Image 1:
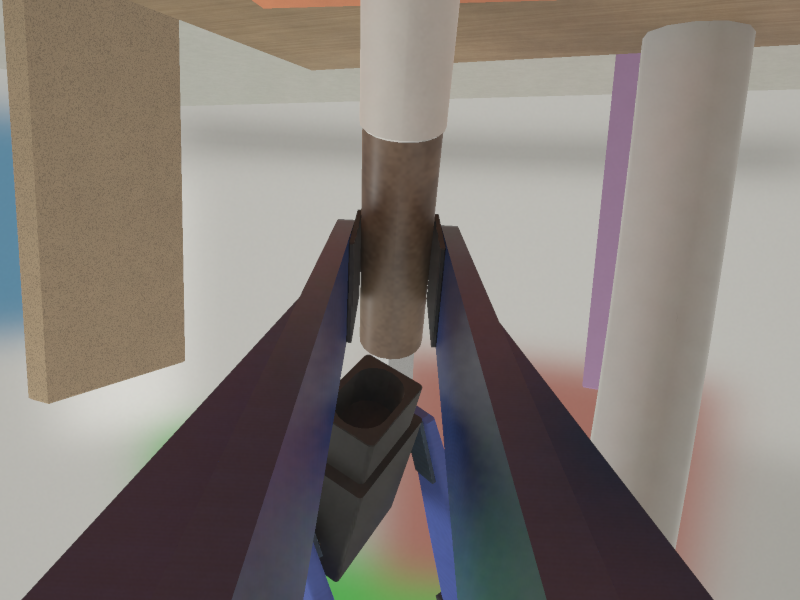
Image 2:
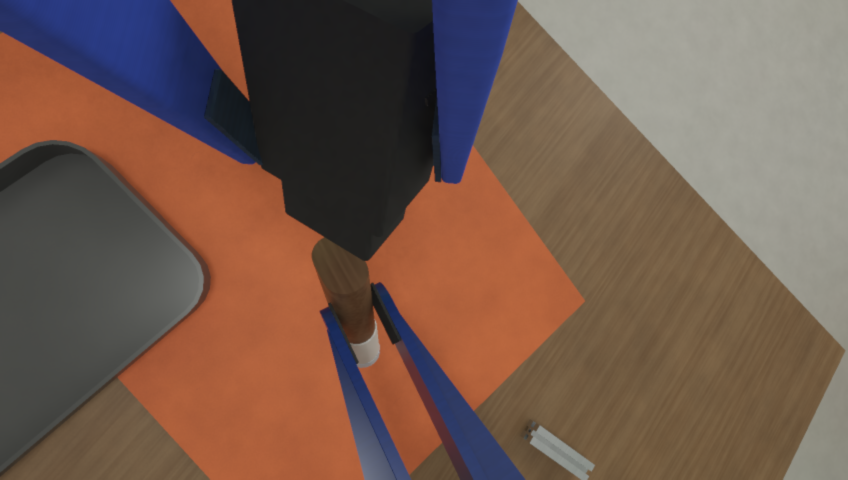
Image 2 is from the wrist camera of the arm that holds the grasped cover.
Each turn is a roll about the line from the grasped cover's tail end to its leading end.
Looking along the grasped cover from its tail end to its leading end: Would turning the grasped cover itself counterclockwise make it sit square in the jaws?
Yes
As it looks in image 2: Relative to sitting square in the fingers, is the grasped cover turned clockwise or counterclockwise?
Clockwise
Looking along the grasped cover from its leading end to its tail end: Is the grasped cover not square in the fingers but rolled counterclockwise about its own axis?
Yes
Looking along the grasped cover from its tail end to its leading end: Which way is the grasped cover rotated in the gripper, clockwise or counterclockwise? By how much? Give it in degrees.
23° clockwise
